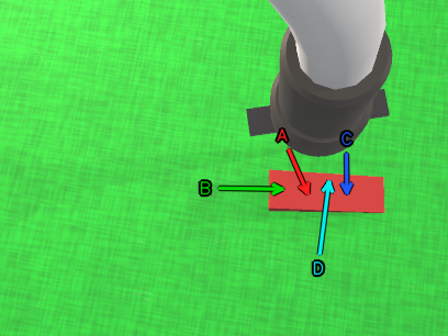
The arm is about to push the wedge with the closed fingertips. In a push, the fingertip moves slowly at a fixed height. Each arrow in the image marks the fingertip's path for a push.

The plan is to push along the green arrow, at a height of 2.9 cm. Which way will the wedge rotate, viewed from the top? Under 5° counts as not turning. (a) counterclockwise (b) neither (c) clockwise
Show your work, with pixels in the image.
The push goes from [219, 188] to [282, 189].
In the image, it goes mostly right.
The center of mass is at [311, 192].
The push's line passes through the center of mass.
Pushing right, through the center of mass, slides it with almost no turn.
Answer: b
